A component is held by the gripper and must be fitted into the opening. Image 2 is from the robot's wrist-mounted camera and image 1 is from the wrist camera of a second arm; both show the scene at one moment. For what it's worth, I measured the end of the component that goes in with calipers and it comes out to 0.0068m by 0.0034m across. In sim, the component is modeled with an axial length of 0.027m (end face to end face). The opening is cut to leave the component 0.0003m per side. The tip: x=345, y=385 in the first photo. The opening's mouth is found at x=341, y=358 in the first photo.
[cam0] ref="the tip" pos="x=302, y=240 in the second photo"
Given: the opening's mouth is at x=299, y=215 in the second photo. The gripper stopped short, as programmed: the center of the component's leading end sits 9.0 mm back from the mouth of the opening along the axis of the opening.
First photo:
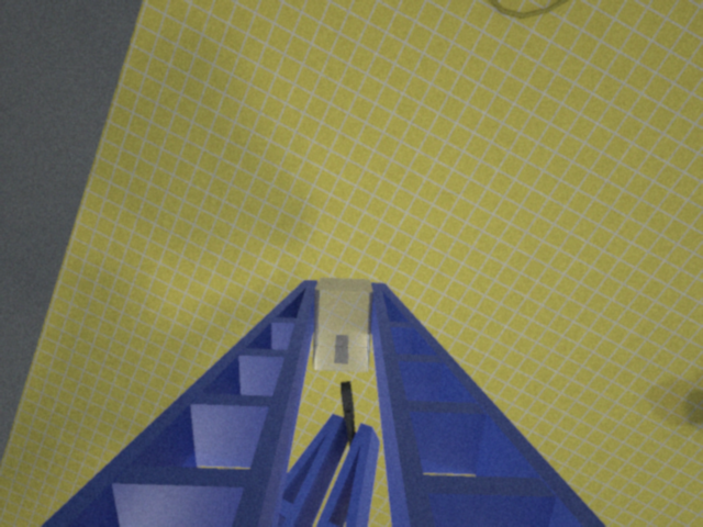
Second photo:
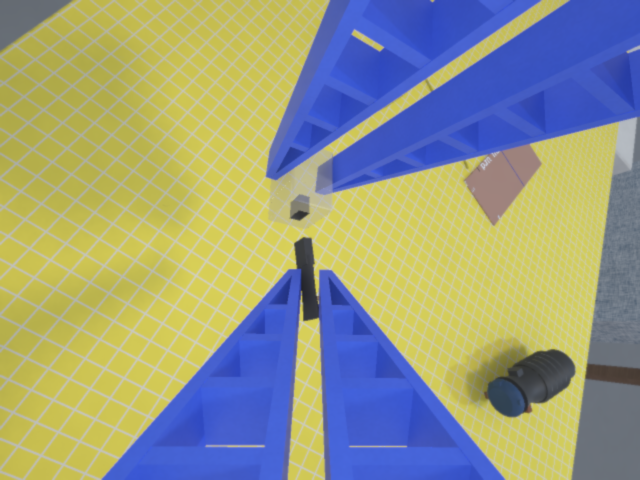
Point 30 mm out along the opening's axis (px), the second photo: x=295, y=298
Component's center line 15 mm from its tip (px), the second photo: x=307, y=282
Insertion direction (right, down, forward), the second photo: [0.02, -0.93, 0.36]
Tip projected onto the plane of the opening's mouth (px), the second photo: x=303, y=217
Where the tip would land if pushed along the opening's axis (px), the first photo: x=346, y=358

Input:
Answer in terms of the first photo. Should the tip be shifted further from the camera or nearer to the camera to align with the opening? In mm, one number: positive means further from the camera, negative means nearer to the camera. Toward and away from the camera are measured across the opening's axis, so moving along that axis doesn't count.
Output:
0

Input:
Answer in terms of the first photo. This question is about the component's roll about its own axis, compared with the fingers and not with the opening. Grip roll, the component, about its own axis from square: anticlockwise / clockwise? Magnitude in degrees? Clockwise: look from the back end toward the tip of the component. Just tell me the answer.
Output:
31 degrees clockwise

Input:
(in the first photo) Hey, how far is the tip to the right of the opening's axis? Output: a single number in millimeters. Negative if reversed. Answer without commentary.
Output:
2

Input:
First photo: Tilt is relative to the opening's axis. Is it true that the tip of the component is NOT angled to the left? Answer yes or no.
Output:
no

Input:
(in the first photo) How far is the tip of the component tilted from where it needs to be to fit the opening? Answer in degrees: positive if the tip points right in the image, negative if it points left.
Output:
-9°
